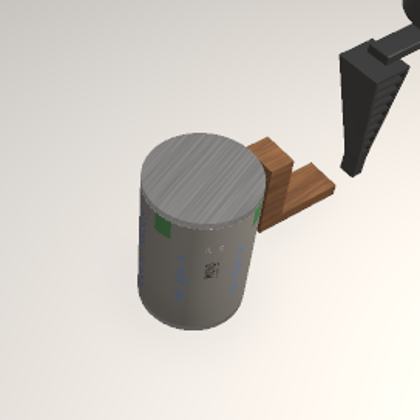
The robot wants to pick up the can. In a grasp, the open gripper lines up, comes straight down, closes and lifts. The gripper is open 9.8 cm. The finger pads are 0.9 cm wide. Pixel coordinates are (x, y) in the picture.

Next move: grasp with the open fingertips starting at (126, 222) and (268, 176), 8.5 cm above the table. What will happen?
It's held firmly, and lifts cleanly.
